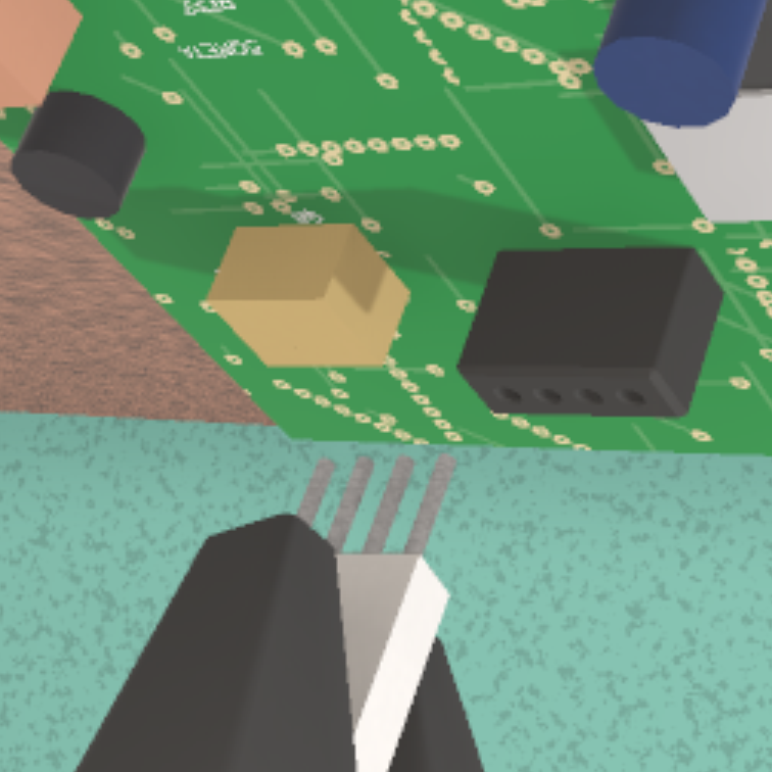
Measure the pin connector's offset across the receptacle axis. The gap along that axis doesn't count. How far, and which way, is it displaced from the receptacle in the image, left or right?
8 mm left

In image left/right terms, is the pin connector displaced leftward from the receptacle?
Yes

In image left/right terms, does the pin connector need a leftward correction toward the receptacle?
No

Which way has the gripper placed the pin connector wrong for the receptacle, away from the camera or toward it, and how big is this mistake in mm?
Away from the camera, 1 mm.

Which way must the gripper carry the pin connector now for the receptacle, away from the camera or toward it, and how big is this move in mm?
Toward the camera, 1 mm.

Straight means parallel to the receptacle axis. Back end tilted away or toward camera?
toward

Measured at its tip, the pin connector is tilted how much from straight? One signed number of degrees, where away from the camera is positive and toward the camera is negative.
+7.9°

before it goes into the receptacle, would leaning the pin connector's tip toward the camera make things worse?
no
